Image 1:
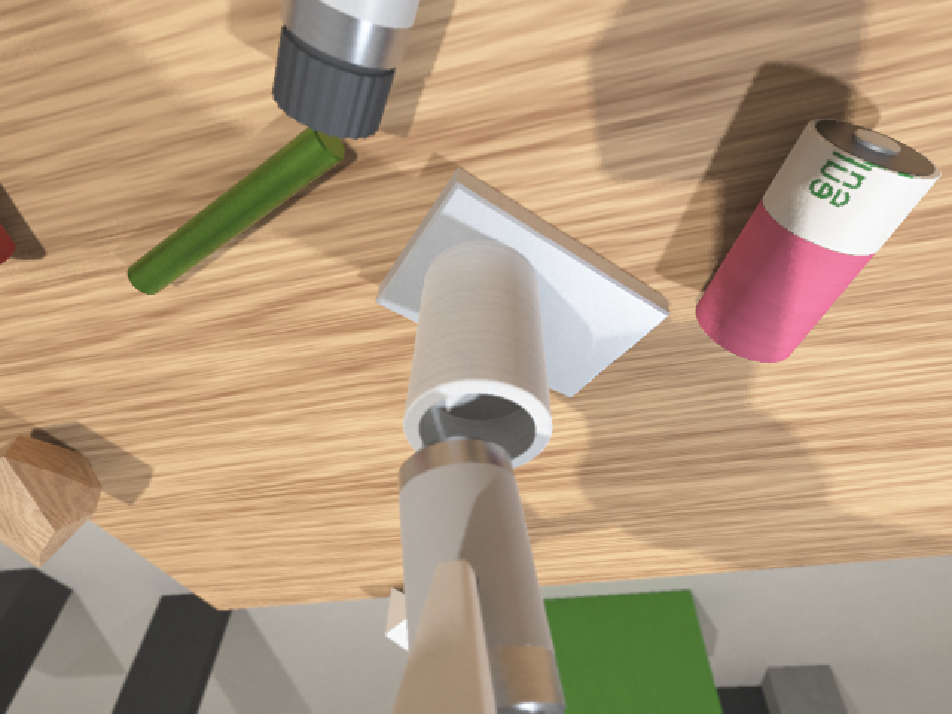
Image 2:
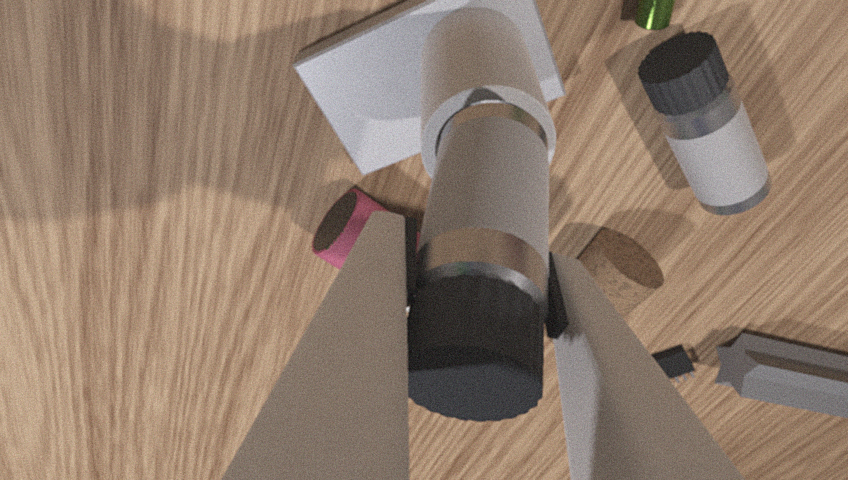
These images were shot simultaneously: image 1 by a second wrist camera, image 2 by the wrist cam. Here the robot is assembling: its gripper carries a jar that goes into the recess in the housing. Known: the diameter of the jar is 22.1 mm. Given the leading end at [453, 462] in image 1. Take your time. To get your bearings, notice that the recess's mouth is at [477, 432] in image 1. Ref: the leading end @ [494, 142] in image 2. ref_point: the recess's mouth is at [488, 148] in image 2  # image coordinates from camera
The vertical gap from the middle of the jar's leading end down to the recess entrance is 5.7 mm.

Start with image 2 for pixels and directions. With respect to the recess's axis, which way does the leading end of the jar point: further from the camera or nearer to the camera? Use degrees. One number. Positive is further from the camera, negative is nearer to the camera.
-4
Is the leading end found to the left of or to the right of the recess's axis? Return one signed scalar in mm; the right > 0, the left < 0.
1.5
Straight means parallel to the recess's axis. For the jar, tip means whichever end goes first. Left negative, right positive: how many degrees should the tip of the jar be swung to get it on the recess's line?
-10°
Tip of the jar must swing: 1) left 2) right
1
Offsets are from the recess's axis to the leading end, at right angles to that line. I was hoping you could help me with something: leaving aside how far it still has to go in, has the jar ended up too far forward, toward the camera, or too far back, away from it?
forward
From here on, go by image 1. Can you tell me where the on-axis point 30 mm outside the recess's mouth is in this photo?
[473, 582]
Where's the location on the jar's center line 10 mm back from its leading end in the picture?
[460, 510]
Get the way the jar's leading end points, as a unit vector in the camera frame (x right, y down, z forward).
[-0.15, -0.74, 0.66]
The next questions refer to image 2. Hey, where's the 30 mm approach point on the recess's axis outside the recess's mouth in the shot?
[502, 236]
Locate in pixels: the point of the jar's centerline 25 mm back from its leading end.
[485, 227]
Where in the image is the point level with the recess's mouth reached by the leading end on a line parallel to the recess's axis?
[491, 128]
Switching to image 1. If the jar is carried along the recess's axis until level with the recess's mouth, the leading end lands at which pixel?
[455, 439]
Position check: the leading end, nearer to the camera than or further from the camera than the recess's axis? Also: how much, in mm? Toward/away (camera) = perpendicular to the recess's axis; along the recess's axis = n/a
2.5 mm further
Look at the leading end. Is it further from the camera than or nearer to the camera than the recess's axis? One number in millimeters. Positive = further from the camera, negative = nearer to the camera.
2.5
